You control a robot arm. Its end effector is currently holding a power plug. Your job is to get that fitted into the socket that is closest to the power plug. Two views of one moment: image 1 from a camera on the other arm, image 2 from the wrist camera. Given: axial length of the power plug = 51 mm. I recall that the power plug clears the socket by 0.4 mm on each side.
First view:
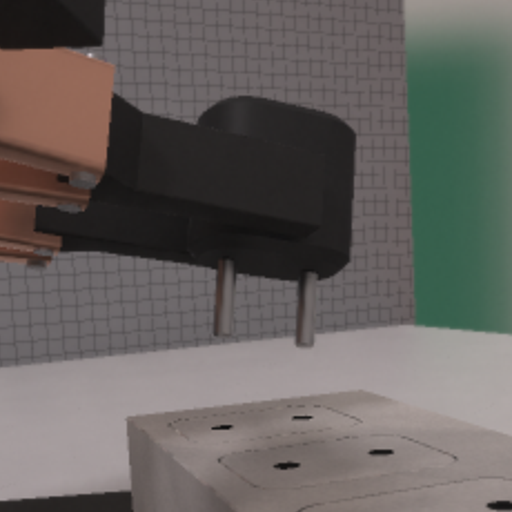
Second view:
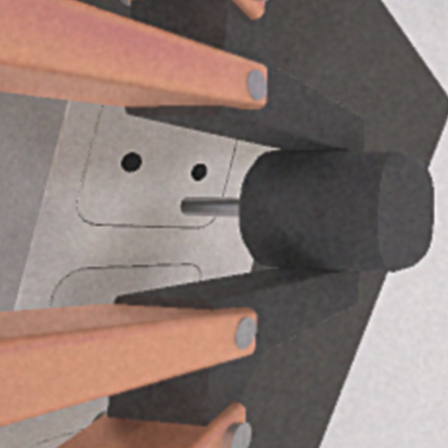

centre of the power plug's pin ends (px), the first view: x=264, y=342
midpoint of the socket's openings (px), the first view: x=263, y=422
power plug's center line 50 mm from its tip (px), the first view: x=277, y=125
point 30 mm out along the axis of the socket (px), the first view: x=255, y=290
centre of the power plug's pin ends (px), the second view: x=213, y=206
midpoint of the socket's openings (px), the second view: x=167, y=167
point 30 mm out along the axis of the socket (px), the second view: x=256, y=194
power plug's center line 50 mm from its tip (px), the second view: x=414, y=211
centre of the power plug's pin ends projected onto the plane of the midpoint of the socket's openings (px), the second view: x=159, y=188
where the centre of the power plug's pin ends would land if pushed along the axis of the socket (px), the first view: x=268, y=427

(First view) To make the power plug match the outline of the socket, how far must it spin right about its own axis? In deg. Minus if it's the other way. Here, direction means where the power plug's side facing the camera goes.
-1.1

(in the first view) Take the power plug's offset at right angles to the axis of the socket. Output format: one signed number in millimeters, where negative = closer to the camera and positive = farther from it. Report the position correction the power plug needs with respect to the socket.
5.5

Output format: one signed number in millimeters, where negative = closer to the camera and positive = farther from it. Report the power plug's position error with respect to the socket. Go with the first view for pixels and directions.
-5.5

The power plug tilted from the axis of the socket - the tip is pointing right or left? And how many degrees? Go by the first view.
left, 6.6 degrees

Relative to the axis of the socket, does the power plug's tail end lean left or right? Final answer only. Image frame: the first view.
right

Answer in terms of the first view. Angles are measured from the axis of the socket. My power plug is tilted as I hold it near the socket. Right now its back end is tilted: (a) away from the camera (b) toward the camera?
a

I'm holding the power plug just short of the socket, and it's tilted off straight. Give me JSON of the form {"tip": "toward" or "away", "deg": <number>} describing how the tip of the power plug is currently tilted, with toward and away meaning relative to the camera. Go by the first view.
{"tip": "toward", "deg": 16.1}

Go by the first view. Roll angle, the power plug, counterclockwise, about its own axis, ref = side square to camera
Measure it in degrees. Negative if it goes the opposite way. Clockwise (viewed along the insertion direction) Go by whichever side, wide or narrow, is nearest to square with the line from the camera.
19.4

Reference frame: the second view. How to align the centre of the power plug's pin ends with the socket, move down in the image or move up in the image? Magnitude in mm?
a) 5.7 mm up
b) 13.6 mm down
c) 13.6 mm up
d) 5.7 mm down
a

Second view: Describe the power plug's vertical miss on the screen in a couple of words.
Too far down
